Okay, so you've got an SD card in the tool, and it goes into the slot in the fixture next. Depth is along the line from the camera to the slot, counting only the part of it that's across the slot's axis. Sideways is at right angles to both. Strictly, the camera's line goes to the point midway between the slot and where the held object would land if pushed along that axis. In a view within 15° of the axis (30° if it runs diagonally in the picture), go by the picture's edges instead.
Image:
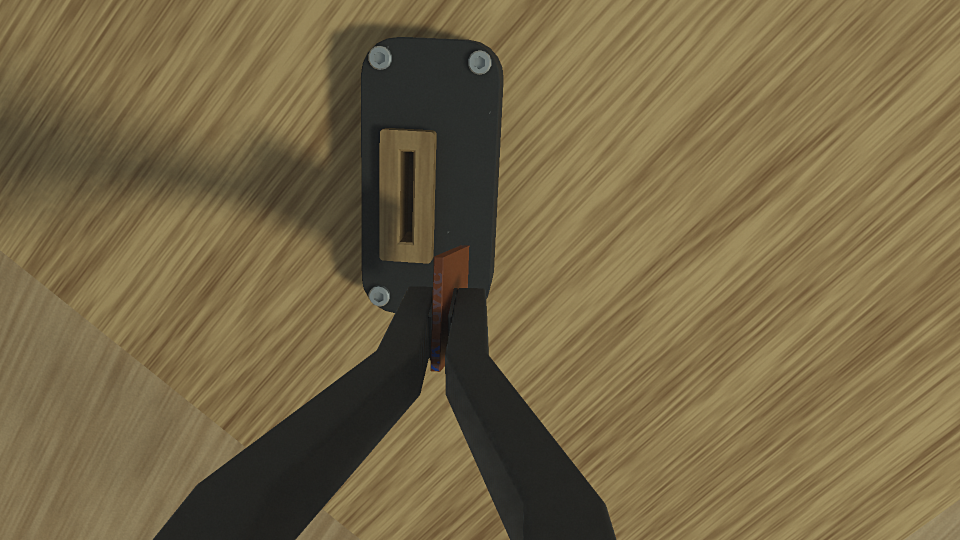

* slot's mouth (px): [406, 198]
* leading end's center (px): [463, 293]
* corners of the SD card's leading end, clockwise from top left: [461, 245], [469, 245], [465, 341], [457, 340]
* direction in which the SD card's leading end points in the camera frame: [0.15, -0.11, 0.98]

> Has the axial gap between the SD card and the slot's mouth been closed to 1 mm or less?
no
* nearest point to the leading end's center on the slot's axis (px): [386, 219]
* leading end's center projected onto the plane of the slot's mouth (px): [474, 264]

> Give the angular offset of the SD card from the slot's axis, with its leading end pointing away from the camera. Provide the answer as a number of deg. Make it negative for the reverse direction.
8

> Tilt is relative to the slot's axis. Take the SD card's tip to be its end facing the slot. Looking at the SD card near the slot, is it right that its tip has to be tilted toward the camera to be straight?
Yes

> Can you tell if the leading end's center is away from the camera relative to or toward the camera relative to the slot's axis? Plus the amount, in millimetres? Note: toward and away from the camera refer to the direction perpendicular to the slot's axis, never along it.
away, 6.4 mm

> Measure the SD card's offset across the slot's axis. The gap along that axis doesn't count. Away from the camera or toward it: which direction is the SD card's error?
Away from the camera.

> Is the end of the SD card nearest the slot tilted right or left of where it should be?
right

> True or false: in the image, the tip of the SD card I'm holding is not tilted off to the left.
True
